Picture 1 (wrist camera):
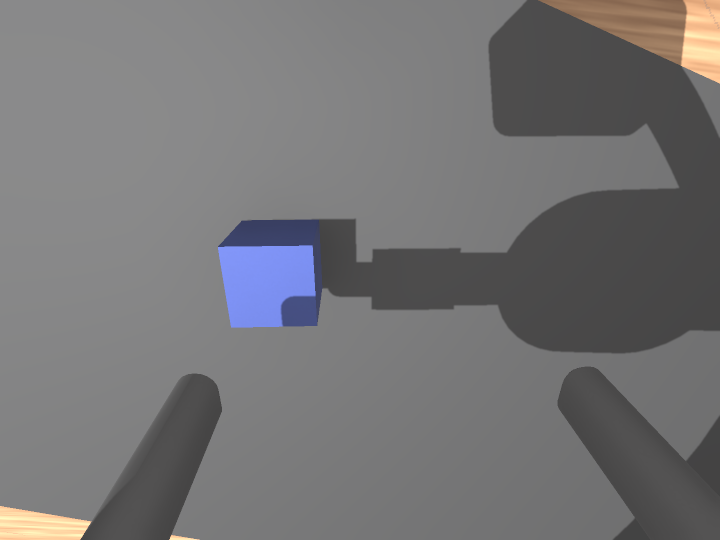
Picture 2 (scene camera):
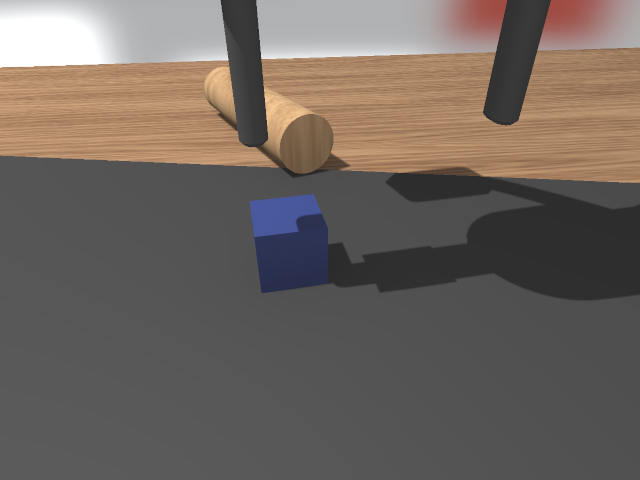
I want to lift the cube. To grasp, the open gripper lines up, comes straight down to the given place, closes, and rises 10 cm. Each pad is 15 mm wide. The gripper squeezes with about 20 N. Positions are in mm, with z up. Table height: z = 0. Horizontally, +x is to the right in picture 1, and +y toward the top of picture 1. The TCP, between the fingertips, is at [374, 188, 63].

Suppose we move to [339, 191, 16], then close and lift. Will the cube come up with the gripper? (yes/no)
yes

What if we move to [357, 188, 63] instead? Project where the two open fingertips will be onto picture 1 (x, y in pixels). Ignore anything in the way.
[151, 395] and [490, 388]

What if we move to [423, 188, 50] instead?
[419, 355] and [706, 350]
